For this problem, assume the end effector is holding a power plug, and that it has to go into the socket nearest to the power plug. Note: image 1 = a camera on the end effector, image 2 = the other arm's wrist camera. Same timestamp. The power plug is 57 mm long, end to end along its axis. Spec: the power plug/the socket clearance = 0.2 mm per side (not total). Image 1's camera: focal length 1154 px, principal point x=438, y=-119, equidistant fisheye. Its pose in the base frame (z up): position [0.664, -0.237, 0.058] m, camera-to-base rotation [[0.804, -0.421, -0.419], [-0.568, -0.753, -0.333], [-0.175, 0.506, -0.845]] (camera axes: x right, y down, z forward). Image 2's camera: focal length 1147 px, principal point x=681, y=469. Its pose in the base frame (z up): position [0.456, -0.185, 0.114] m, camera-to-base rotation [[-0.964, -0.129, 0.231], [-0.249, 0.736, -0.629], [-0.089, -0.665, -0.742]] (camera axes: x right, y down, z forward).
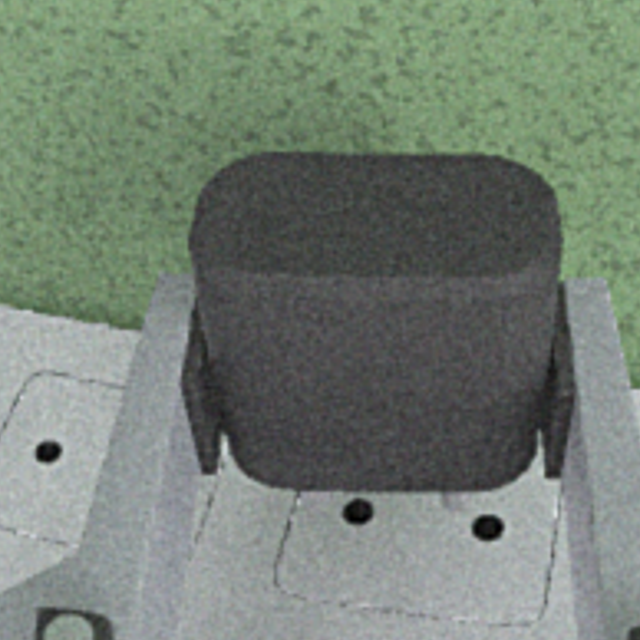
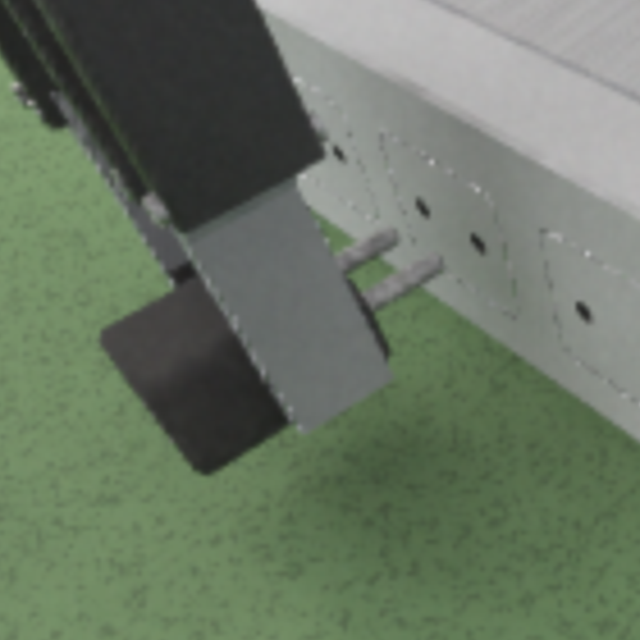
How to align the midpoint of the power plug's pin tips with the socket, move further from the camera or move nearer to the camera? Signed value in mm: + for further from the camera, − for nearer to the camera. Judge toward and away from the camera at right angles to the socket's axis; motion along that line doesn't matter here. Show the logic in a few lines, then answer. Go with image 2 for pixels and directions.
Image 2: leading end at x=416, y=246, socket at x=449, y=225
Image 1: leading end at x=386, y=499, socket at x=422, y=520
Let g be the gap along the axis, d the offset away from image 2's camera, and s the offset downward in image 2
s ≈ 0.3 mm
In image 2 it looks 7.6 mm out along the axis: 0.93 g + 0.38 d = 7.6
In image 1 it looks -4.4 mm across the axis (right is positive): 0.95 d - 0.31 s = -4.4
Solving: g = 10.0 mm, d = -4.5 mm
Answer: 4.5
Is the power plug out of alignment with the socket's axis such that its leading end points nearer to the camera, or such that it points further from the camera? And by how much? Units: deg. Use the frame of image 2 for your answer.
nearer, 5 degrees
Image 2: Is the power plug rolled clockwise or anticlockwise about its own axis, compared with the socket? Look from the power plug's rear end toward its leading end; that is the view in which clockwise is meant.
anticlockwise
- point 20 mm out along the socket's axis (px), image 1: x=410, y=451
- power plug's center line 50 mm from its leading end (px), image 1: x=377, y=259
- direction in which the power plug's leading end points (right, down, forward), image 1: [-0.01, 0.88, 0.47]
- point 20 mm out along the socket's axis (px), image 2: x=367, y=274
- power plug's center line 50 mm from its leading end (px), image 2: x=183, y=384
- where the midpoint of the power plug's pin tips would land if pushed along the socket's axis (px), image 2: x=458, y=222
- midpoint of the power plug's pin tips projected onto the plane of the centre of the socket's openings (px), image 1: x=393, y=531
